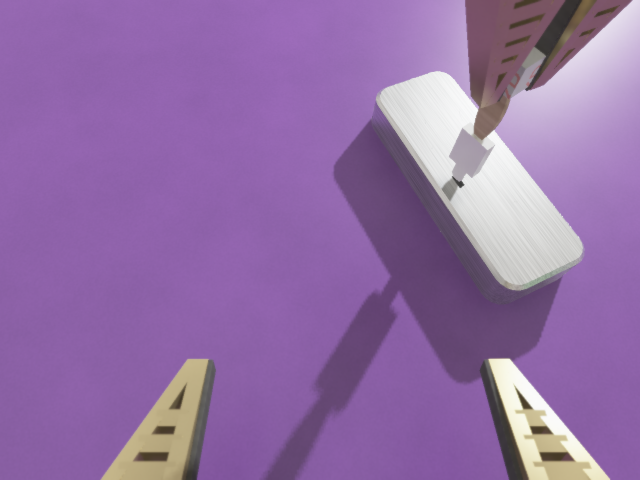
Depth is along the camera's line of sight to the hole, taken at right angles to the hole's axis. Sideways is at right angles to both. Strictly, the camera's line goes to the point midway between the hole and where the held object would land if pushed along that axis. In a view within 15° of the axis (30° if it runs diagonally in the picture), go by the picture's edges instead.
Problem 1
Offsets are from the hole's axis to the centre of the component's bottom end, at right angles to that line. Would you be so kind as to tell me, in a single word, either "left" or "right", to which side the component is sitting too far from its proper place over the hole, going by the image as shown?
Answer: left
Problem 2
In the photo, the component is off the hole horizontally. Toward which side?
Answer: The left side
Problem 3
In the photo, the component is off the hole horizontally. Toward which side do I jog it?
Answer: The right side
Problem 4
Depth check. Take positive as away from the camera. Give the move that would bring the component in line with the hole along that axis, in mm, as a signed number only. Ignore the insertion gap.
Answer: -0.7
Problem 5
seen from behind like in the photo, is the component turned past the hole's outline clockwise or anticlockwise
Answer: anticlockwise
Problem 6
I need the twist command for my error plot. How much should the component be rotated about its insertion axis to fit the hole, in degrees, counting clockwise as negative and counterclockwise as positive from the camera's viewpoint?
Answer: -12°
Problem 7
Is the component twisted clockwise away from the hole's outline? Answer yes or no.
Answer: No
